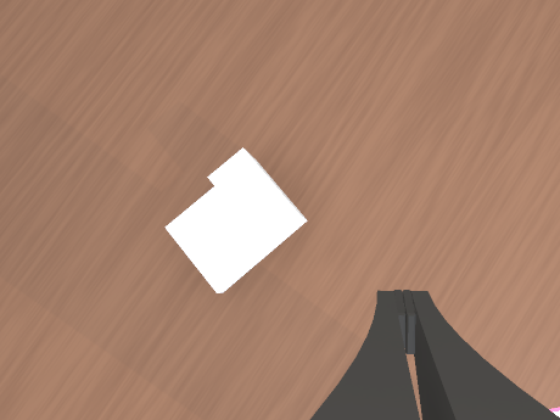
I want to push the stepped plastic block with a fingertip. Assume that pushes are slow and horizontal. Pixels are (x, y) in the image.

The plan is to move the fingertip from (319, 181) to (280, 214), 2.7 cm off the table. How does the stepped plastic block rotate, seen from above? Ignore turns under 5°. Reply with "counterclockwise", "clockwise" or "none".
clockwise
